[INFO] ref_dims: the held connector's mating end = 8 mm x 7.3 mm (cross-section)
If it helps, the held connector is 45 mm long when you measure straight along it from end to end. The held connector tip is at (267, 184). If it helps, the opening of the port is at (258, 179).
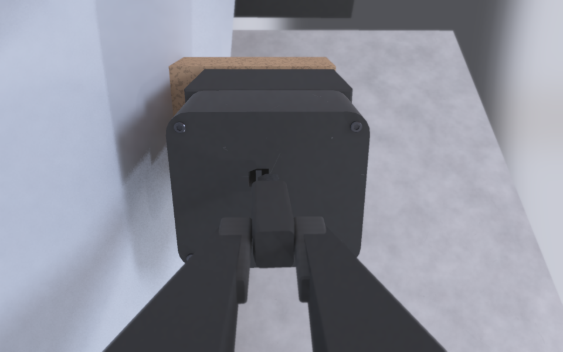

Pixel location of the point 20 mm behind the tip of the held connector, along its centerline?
(270, 207)
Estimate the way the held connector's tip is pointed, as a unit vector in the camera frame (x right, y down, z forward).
[-0.08, -0.35, 0.93]
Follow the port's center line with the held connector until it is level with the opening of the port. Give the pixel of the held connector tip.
(268, 176)
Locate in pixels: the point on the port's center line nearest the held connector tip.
(258, 187)
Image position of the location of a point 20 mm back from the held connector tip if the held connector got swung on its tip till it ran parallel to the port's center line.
(267, 208)
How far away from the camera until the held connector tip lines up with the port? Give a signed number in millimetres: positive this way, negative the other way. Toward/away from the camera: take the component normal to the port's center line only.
1.4
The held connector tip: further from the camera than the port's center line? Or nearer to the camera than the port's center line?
nearer
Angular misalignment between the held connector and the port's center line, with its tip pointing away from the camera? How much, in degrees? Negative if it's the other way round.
1
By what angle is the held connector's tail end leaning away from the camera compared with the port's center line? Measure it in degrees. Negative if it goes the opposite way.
-1
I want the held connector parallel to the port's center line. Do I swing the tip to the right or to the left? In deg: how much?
3 degrees right
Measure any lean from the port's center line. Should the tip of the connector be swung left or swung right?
It should be swung right.
